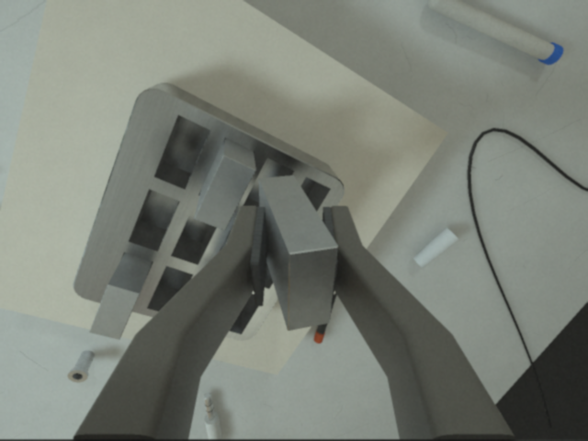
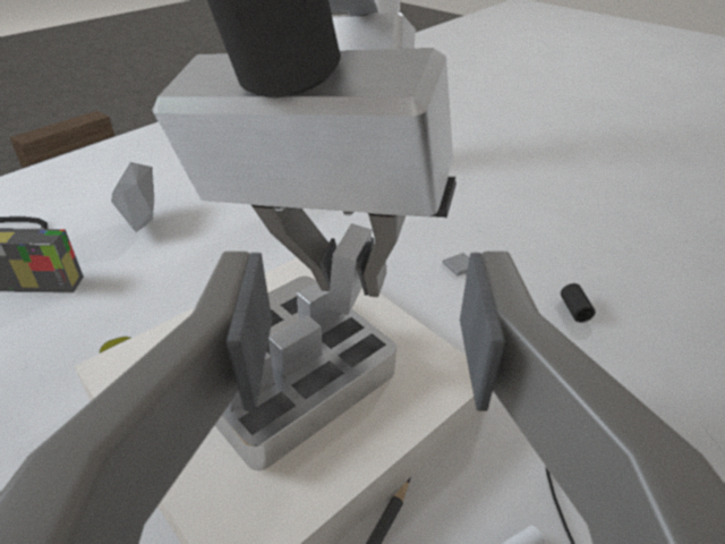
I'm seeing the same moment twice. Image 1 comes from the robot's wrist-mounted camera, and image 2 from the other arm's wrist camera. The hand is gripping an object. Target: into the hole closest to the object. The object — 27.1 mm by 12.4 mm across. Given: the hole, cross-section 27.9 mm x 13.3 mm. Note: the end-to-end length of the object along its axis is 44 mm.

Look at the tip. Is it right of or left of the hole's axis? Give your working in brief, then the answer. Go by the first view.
Tip at [276, 210], hole at [266, 191]
Gap along the axis ≈ 26.9 mm
Pushed straight in, it lands at [270, 184]
Its miss has a component of 5.2 px right
Scale that way ≈ 2.27 px/mm
Offset = 5.2 / 2.27 = 2.3 mm
=> right
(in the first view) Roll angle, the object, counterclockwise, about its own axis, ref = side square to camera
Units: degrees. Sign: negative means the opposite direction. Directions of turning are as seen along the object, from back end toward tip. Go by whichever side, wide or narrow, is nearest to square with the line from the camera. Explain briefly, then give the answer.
Across its tip, its midline runs from [259, 212] to [292, 208]
Square to the camera, that would run from [260, 217] to [291, 203]
So it's rolled about 20° clockwise
=> -20
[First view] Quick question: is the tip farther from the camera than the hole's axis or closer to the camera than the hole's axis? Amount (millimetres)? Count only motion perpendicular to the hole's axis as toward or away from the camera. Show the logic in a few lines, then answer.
The first view: tip at [276, 210], hole at [266, 191]
The second view: tip at [346, 296], hole at [341, 332]
Let g be the gap along the axis, d the offset away from the first view's camera, and s the offset to the right in the first view
s ≈ 2.3 mm
In the first view it looks 7.4 mm out along the axis: 0.39 g + 0.92 d - 0.02 s = 7.4
In the second view it looks 20.9 mm out along the axis: 0.7 g - 0.7 d - 0.13 s = 20.9
Solving: g = 27.0 mm, d = -3.3 mm
=> closer, 3.3 mm
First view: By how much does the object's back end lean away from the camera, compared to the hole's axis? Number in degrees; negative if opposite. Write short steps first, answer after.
If it were straight, the object would be seen about 26° from end-on
It's seen about 32° from end-on
Its back end leans 32 - 26 = 6° farther from the camera, so its tip points closer to the camera
=> 6
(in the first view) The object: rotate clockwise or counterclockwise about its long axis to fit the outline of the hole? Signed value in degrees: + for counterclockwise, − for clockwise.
-29
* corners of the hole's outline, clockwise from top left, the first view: [267, 157], [294, 171], [265, 222], [239, 212]
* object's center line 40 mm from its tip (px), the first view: [307, 282]
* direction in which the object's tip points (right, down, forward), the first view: [-0.25, -0.51, 0.82]
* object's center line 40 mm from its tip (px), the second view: [352, 246]
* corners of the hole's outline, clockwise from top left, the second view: [316, 337], [351, 316], [365, 327], [330, 349]
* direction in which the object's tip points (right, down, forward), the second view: [-0.11, 0.70, 0.70]
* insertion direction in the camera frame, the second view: [-0.03, 0.78, 0.63]
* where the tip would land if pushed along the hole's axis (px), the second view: [346, 329]
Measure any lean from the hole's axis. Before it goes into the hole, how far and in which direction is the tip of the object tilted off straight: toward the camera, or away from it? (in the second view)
6° away from the camera
